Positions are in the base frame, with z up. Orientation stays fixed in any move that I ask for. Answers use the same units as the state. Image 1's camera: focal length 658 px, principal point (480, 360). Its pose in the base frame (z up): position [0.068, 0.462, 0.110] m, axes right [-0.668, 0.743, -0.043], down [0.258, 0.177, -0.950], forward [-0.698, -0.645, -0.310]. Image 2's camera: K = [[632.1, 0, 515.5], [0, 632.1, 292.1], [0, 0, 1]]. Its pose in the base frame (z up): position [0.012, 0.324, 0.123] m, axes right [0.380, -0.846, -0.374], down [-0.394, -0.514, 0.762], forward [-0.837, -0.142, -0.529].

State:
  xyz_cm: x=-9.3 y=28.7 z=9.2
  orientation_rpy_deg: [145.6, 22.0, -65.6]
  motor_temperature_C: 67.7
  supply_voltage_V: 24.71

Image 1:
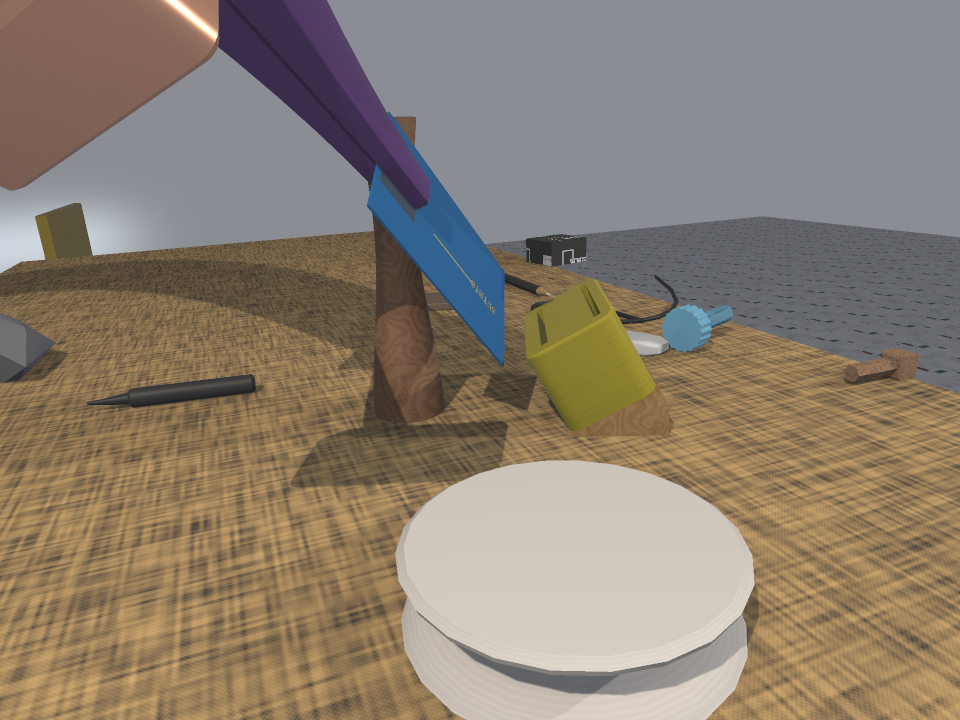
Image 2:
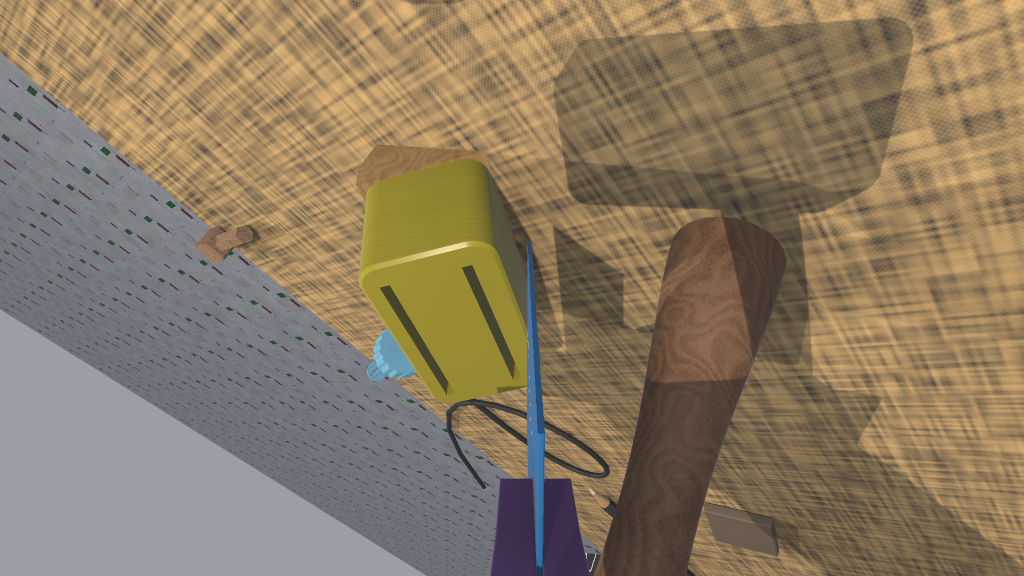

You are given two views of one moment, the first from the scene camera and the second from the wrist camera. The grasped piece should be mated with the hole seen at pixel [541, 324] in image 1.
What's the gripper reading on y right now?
28.7

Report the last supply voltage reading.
24.71 V
